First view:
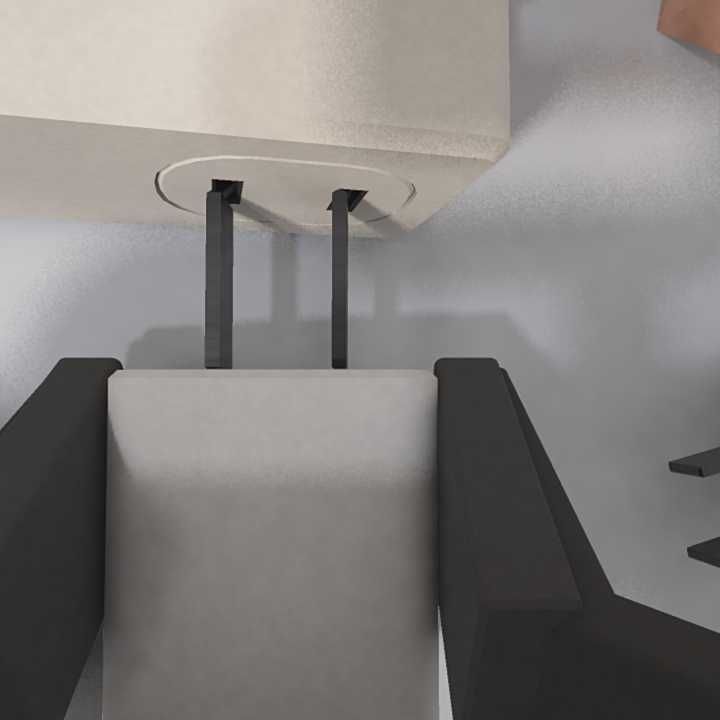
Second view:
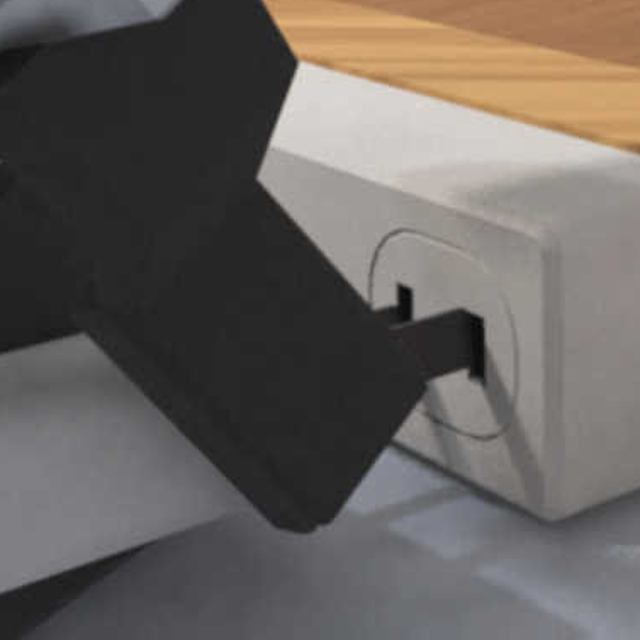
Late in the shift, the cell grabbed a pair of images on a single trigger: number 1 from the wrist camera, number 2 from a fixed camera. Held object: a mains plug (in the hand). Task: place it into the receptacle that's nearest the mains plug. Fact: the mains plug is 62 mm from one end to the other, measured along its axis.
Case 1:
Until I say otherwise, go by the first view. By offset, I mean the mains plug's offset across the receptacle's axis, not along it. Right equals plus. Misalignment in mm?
-0.8 mm
